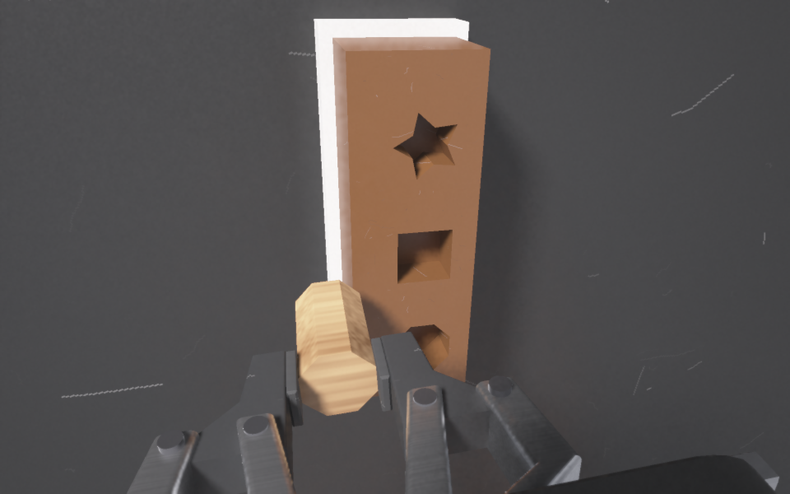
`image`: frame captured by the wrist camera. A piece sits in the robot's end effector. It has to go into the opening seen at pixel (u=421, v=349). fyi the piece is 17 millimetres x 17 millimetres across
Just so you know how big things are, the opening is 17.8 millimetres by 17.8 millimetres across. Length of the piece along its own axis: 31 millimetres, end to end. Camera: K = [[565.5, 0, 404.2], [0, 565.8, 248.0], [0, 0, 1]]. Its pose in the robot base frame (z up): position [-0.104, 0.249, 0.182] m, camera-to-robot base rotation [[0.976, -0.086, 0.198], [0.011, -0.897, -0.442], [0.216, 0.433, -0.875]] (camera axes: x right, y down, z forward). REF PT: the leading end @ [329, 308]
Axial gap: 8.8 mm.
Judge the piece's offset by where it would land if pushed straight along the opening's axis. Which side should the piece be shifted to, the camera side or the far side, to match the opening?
The far side, 30 mm.
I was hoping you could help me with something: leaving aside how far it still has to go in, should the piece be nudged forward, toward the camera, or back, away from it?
back
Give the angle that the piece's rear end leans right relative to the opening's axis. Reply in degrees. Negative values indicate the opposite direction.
-2.0
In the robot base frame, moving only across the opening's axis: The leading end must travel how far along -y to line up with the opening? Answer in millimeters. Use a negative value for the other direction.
+24
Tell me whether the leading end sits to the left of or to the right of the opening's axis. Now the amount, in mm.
22 mm left
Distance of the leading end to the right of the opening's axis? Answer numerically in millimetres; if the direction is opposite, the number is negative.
-22
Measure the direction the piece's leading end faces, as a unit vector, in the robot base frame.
[0.03, 0.03, -1.00]
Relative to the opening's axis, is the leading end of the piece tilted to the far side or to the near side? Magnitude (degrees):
1.2° to the near side
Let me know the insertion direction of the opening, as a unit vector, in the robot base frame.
[0.00, 0.00, -1.00]
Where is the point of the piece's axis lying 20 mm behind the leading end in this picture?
[335, 354]
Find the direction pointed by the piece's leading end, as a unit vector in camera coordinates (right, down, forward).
[-0.19, -0.46, 0.87]
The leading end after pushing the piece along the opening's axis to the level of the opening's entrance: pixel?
[326, 291]
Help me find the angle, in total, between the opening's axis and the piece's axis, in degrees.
2.3
